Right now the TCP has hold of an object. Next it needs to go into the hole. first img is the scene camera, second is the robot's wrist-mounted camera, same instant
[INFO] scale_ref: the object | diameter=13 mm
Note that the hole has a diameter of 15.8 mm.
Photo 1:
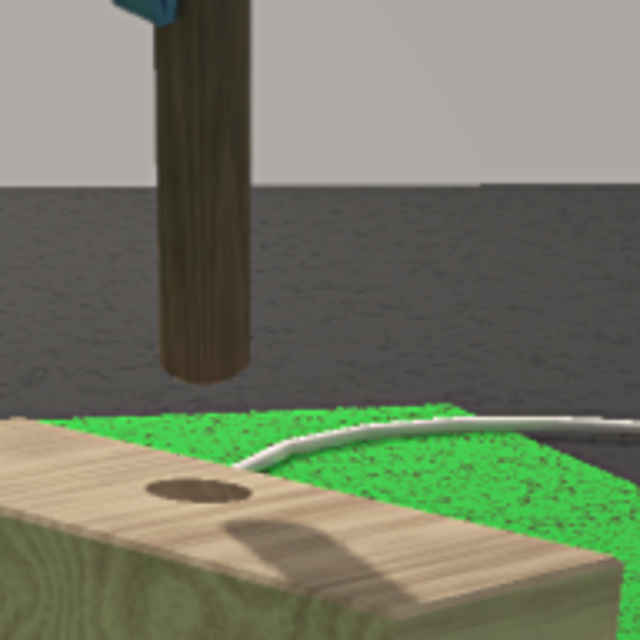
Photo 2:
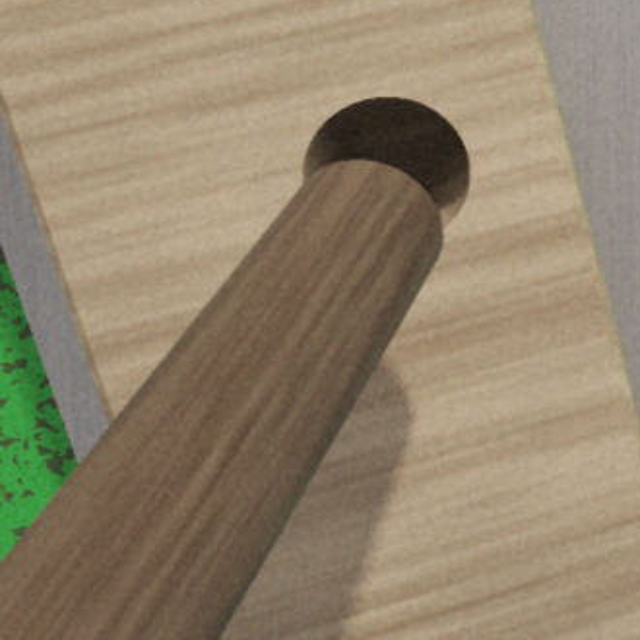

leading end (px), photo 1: [204, 366]
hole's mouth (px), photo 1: [198, 490]
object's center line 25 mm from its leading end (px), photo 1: [203, 213]
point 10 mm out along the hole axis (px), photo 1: [203, 424]
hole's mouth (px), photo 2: [387, 174]
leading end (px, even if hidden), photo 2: [372, 219]
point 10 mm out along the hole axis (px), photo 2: [380, 200]
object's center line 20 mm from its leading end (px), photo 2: [285, 348]
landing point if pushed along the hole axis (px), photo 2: [387, 169]
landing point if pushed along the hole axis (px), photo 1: [196, 490]
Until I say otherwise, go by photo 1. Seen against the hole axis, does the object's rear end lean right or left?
left
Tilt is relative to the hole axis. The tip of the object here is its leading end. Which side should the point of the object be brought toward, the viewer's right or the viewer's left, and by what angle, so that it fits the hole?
The viewer's left, 4°
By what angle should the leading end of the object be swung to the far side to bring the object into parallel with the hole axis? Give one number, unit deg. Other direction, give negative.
-20
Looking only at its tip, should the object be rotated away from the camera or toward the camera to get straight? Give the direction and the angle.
Toward the camera, 20°
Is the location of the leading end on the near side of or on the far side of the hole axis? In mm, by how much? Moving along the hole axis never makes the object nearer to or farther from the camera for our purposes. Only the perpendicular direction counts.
0 mm
